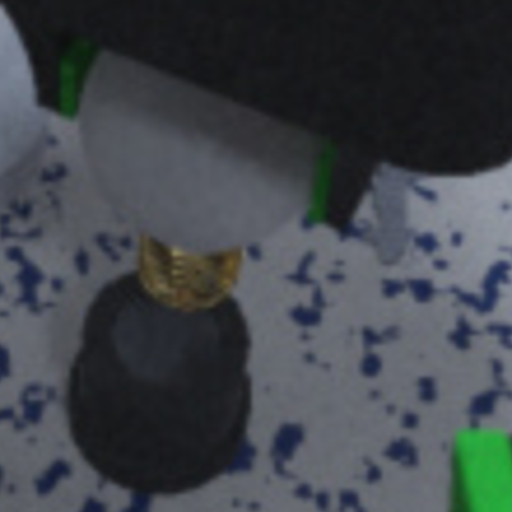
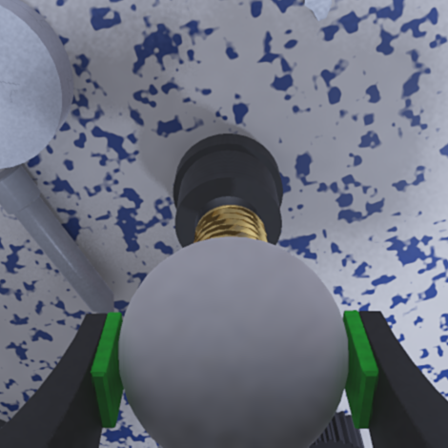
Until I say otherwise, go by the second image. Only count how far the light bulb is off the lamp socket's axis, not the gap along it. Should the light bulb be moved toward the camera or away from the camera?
away from the camera
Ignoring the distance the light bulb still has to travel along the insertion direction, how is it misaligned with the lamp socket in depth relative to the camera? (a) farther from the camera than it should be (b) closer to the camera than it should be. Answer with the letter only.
b
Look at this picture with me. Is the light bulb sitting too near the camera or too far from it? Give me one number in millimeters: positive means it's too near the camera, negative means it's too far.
+6 mm
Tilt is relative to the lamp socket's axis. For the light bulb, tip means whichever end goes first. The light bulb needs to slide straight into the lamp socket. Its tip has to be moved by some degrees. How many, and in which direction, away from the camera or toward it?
2 degrees, toward the camera.
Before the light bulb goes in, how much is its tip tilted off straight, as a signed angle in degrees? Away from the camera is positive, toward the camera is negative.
+2°
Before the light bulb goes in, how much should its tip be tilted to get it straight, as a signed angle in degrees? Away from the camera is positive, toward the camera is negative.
-2°
